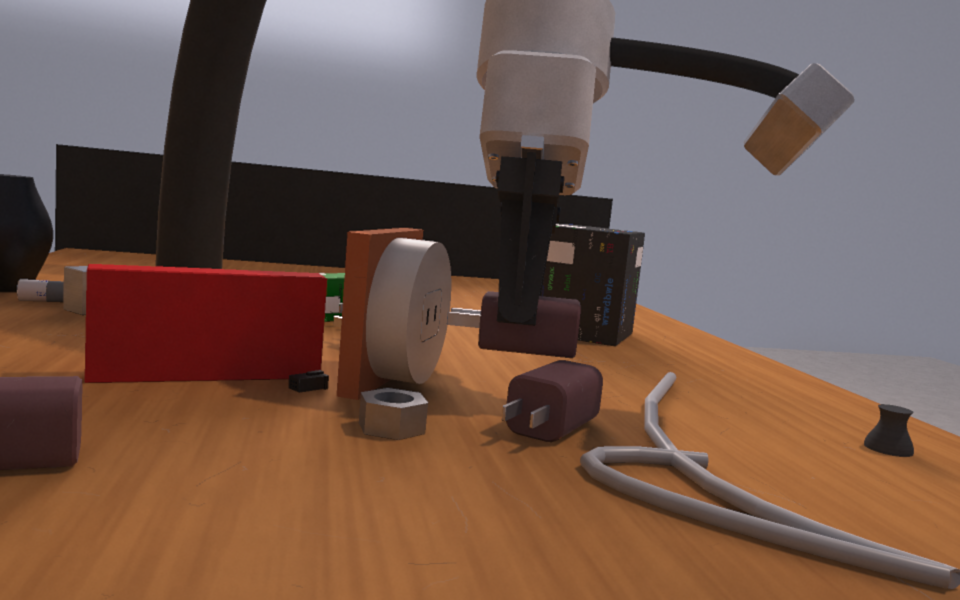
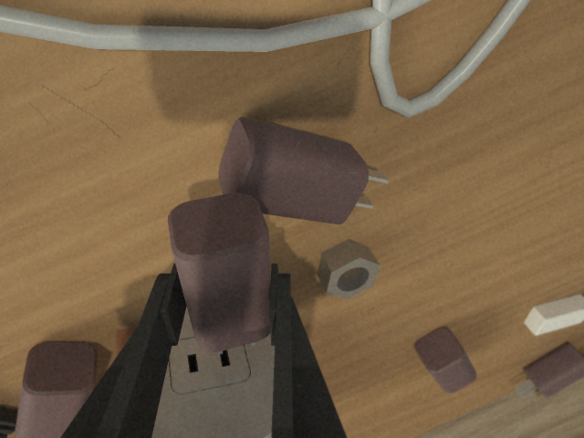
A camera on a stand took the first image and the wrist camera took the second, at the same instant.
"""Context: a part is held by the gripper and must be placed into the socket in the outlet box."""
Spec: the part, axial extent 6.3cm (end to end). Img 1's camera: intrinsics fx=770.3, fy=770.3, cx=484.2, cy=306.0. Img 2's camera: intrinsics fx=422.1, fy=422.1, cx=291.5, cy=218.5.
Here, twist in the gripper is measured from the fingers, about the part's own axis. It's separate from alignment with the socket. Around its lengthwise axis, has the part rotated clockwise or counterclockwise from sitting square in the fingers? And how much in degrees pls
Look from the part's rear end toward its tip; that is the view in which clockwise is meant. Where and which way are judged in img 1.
17° counterclockwise
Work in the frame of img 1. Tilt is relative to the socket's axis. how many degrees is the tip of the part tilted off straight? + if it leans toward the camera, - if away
+8°
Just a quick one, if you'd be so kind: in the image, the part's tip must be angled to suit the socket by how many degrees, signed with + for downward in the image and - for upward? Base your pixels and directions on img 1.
-2°
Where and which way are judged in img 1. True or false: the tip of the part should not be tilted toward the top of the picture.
False
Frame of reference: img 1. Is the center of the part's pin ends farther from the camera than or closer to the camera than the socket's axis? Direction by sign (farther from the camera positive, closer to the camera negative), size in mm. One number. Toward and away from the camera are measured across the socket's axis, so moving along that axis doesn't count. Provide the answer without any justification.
-10.1
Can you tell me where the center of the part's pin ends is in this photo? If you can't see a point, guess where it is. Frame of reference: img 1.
(449, 316)
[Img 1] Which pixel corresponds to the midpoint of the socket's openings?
(431, 314)
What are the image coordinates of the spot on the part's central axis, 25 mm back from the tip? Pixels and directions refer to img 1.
(499, 321)
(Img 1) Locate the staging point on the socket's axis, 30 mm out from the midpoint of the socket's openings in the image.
(488, 322)
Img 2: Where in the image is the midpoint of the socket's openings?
(208, 360)
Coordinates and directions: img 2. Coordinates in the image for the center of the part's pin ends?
(235, 343)
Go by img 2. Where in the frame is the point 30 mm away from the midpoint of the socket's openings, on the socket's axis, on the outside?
(210, 312)
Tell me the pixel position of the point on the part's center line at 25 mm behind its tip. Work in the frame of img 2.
(229, 302)
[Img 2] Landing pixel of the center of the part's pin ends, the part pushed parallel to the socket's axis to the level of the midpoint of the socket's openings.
(234, 360)
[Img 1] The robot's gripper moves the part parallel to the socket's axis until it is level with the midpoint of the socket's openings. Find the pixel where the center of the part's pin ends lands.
(425, 313)
